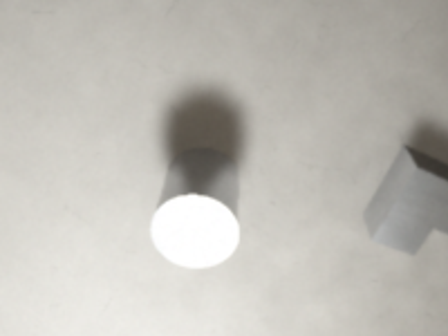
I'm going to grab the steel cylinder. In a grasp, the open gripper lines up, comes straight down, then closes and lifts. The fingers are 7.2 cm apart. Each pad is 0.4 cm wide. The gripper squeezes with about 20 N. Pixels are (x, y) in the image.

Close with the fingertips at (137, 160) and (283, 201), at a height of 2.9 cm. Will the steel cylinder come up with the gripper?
No.
